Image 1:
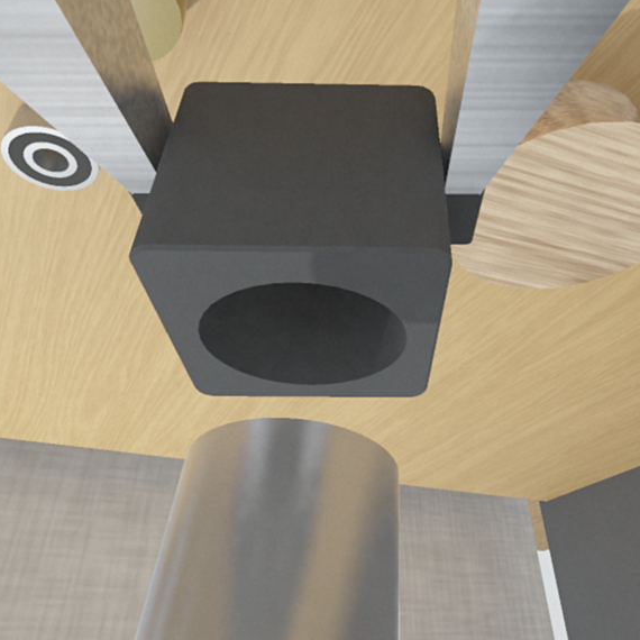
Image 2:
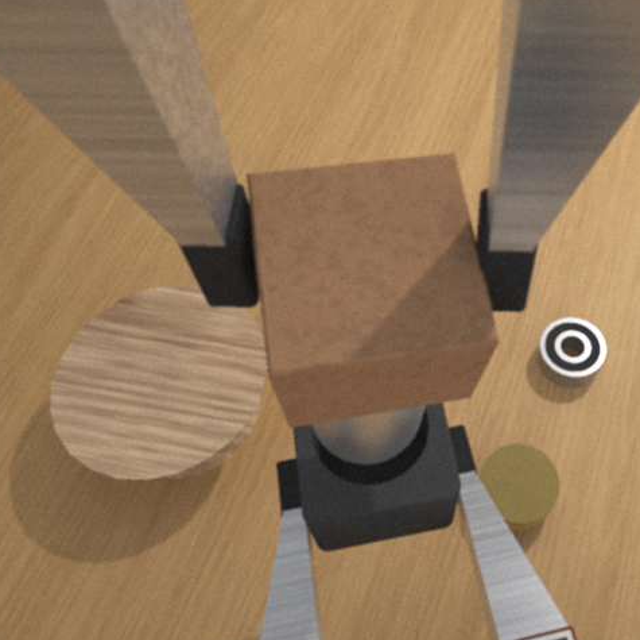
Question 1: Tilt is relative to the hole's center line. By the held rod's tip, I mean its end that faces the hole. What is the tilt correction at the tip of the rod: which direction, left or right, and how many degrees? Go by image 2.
Right, 2°
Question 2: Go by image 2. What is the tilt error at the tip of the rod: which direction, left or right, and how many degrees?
Left, 2°
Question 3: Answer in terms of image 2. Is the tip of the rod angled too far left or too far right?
Too far left
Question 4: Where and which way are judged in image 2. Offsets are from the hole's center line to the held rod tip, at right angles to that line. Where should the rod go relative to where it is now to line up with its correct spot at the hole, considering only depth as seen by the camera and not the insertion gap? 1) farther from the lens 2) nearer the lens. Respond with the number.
1
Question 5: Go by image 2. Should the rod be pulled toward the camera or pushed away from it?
pushed
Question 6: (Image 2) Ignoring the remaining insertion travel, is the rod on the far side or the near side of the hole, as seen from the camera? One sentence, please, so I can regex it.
It is on the near side.
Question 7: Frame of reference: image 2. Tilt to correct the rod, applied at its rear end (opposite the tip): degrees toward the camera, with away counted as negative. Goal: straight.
-8°
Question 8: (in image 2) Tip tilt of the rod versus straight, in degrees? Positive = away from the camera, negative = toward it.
+8°
